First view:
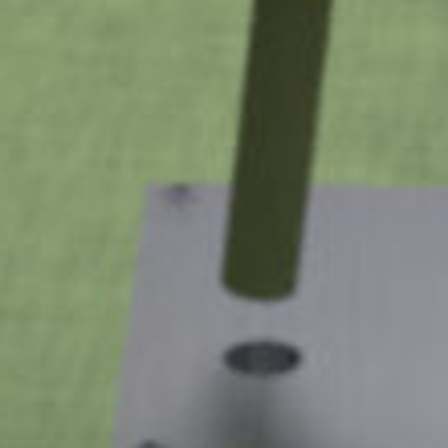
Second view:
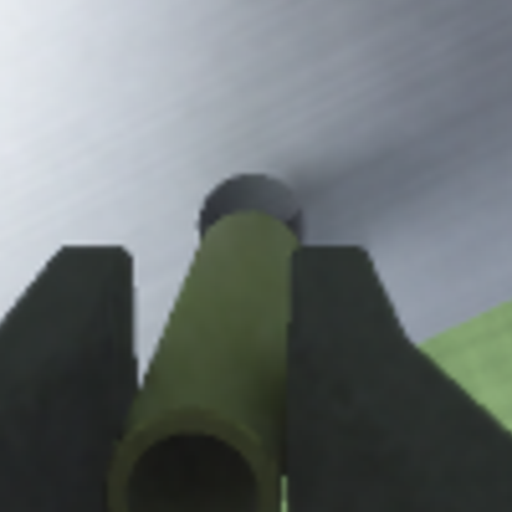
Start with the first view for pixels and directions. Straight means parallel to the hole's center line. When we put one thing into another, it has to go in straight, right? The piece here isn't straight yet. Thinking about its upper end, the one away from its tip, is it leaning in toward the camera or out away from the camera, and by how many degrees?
In toward the camera, 2.2 degrees.
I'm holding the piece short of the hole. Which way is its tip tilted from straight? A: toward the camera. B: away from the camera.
B
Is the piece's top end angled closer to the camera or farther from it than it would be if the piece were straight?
It's angled closer to the camera.
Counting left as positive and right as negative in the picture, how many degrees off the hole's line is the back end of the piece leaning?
-5.9°
